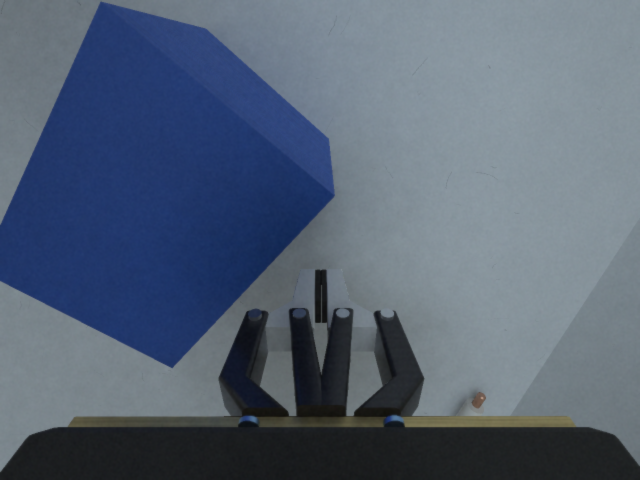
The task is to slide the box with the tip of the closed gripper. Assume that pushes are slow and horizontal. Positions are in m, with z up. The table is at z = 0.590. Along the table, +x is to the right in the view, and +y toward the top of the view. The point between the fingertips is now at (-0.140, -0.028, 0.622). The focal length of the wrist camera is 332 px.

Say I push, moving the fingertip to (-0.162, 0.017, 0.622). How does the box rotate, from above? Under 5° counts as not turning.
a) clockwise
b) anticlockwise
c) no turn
b

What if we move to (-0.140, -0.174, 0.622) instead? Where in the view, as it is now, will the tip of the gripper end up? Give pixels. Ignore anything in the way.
(320, 465)

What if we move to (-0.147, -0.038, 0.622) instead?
(305, 298)

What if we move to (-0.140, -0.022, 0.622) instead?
(321, 268)

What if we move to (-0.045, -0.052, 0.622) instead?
(523, 321)
